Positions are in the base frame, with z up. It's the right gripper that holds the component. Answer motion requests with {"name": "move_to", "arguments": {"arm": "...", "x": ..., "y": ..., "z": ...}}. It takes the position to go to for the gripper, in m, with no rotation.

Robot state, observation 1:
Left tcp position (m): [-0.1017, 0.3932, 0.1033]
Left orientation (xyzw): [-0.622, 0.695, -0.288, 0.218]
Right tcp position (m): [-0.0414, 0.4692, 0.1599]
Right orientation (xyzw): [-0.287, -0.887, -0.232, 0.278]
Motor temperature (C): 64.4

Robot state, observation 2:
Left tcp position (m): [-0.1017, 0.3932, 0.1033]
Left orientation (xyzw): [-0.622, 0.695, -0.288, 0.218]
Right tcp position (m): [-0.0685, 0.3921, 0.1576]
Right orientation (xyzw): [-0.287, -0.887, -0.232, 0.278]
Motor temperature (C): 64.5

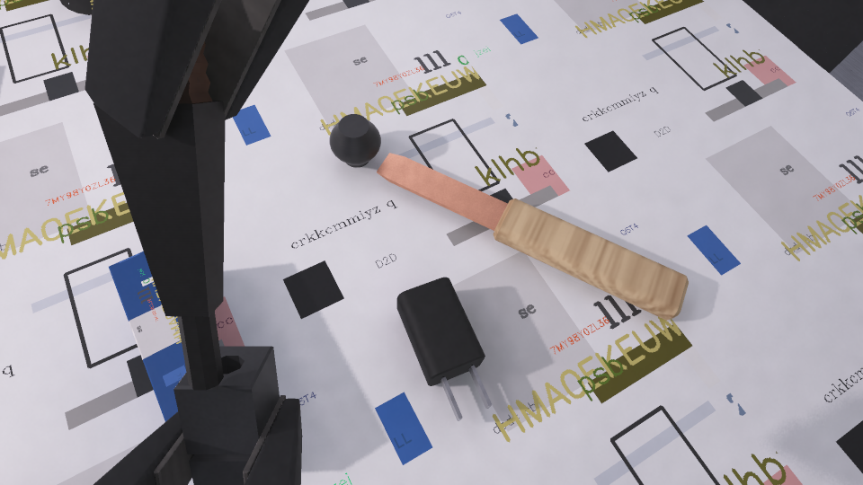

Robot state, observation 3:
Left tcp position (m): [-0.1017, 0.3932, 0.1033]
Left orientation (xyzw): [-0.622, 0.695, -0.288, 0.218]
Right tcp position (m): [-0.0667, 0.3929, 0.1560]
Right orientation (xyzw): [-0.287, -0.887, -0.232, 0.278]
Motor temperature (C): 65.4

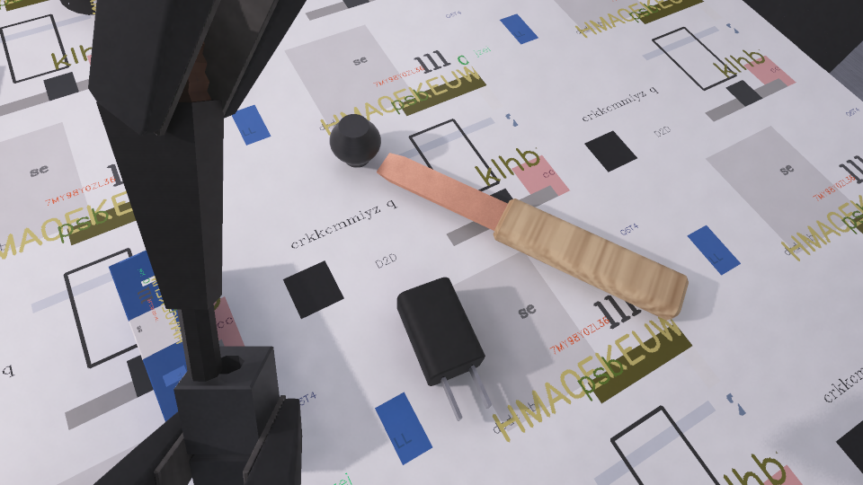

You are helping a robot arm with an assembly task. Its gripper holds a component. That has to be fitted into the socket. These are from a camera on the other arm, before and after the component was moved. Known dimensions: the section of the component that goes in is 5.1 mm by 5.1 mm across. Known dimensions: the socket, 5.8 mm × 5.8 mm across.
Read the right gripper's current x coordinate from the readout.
-0.0667
